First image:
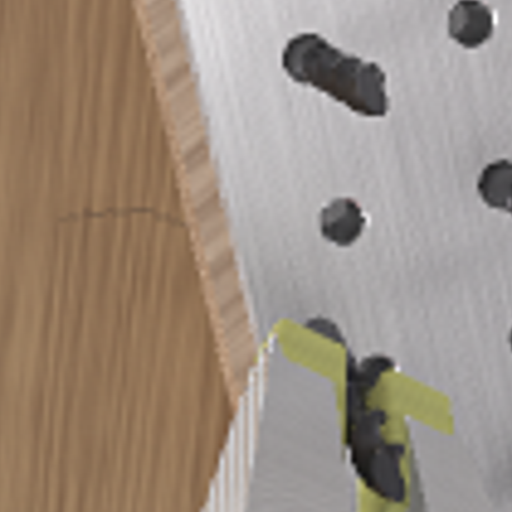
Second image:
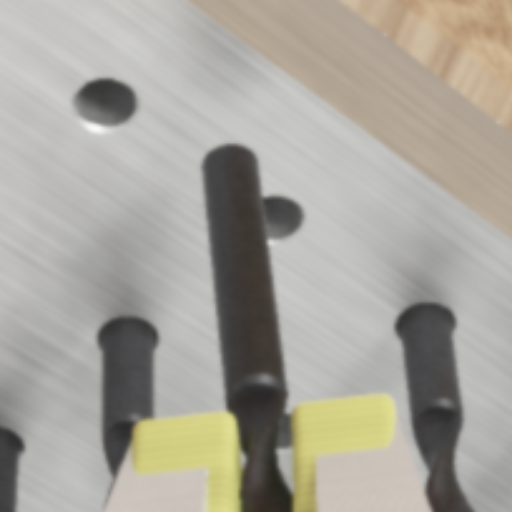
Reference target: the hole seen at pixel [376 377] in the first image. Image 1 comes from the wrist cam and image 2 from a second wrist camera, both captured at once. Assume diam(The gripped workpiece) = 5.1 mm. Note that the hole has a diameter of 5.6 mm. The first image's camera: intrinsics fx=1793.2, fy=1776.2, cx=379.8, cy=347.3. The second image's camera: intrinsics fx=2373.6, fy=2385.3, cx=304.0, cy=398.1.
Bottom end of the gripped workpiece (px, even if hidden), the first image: [319, 336]
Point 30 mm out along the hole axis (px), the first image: [420, 440]
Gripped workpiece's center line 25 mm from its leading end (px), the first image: [341, 380]
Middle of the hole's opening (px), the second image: [105, 105]
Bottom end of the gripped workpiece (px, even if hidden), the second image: [229, 162]
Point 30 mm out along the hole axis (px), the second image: [103, 342]
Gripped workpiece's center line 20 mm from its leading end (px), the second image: [247, 320]
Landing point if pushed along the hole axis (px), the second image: [227, 112]
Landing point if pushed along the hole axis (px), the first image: [312, 325]
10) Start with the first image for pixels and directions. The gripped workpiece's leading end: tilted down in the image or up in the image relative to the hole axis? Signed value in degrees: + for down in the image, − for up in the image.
+1
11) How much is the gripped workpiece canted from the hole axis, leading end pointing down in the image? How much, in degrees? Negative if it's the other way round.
+1
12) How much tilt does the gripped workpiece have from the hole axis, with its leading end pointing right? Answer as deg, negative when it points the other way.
+2
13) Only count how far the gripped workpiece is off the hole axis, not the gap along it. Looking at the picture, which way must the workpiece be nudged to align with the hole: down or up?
Down
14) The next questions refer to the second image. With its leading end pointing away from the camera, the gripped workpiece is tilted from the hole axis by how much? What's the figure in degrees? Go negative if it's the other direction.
0
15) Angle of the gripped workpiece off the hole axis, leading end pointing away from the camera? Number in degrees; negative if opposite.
0
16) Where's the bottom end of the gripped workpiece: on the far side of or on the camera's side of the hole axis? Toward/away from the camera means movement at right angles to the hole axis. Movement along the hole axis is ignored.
Far side
